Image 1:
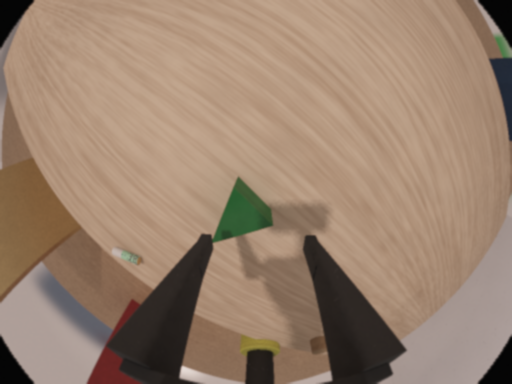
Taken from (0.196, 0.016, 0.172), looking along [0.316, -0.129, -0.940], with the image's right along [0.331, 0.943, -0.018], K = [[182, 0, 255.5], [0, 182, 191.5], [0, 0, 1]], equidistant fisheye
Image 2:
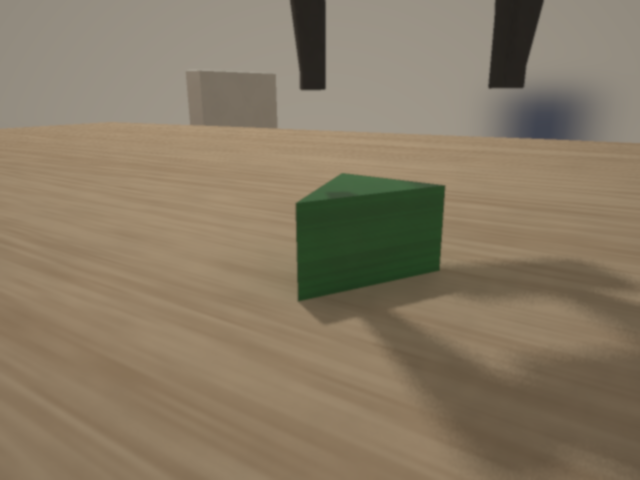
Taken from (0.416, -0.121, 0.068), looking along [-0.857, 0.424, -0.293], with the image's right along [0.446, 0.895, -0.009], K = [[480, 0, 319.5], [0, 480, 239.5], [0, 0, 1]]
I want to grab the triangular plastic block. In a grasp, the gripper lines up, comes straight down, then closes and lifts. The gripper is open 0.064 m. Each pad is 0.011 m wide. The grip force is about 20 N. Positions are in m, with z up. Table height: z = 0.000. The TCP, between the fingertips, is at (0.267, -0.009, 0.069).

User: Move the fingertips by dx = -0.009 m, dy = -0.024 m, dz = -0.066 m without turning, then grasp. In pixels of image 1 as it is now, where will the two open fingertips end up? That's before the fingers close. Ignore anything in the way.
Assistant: (204, 202) and (265, 203)

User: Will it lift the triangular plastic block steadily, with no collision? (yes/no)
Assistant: no
